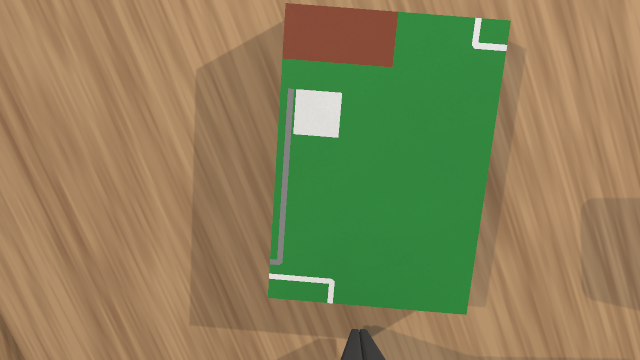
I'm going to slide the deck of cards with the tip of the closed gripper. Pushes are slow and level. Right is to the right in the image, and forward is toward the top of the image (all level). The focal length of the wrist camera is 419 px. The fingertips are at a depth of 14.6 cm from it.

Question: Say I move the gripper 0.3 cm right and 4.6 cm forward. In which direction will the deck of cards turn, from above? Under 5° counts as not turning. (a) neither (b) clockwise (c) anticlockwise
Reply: a

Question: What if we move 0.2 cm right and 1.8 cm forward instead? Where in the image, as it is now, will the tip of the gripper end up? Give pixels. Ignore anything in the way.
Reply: (364, 298)

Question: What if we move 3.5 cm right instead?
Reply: (460, 347)
